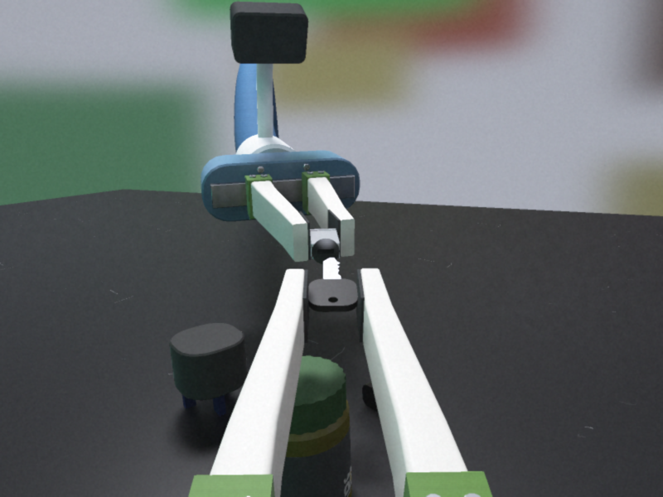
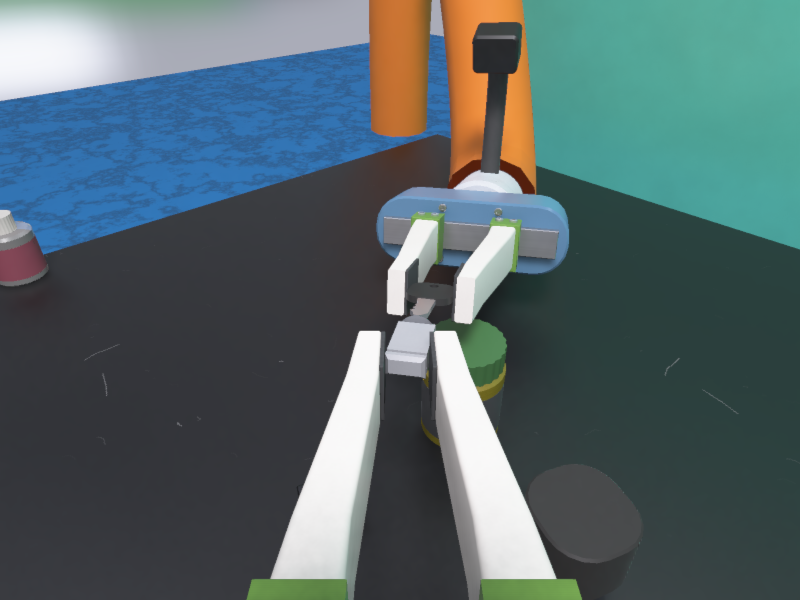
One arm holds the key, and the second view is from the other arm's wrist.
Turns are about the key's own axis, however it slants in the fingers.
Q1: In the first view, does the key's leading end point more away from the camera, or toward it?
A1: Away
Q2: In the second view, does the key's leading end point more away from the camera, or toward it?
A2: Toward
